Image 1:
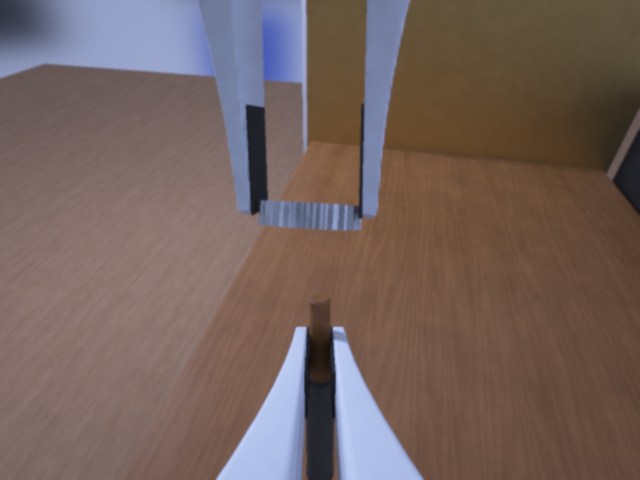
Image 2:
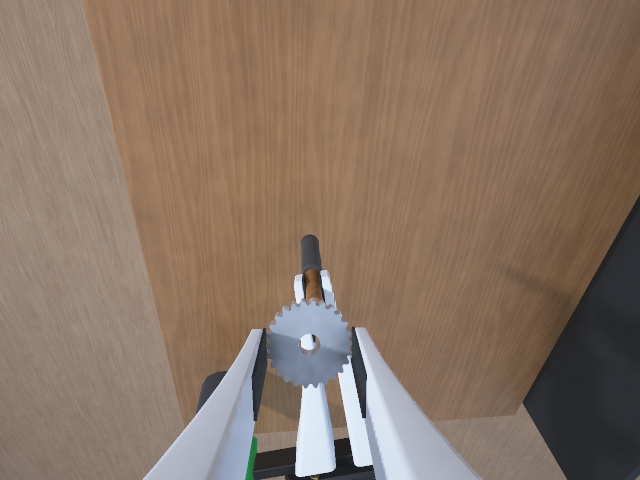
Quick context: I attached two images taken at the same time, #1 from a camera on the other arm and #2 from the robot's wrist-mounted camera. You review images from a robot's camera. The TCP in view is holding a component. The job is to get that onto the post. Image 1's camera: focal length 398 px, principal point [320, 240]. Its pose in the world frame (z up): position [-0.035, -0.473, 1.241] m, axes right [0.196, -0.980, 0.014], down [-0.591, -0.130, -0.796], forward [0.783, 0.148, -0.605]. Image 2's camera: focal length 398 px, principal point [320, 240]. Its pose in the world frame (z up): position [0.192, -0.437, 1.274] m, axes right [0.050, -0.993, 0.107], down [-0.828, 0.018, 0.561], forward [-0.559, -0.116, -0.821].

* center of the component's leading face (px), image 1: [309, 226]
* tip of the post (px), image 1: [320, 297]
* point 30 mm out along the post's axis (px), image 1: [320, 217]
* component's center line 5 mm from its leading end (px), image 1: [310, 211]
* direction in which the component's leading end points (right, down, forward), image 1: [-0.06, 1.00, 0.07]
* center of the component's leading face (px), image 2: [308, 339]
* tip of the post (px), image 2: [314, 305]
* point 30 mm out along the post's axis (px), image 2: [317, 342]
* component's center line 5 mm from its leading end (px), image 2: [309, 343]
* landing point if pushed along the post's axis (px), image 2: [307, 307]
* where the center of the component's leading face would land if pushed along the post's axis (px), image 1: [310, 297]

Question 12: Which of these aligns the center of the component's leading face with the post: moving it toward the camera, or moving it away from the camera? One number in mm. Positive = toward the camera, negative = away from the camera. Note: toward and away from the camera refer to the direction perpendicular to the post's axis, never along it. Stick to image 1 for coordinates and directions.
-0.1

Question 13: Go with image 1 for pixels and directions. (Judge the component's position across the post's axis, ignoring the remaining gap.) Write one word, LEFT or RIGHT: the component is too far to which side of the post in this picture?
LEFT

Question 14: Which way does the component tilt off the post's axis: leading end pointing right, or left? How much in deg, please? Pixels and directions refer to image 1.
left, 3.6 degrees

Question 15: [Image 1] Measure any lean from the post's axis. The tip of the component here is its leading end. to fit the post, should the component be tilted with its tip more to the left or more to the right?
right

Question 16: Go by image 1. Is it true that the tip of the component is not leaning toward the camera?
No

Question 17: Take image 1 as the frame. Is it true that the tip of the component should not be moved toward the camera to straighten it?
Yes
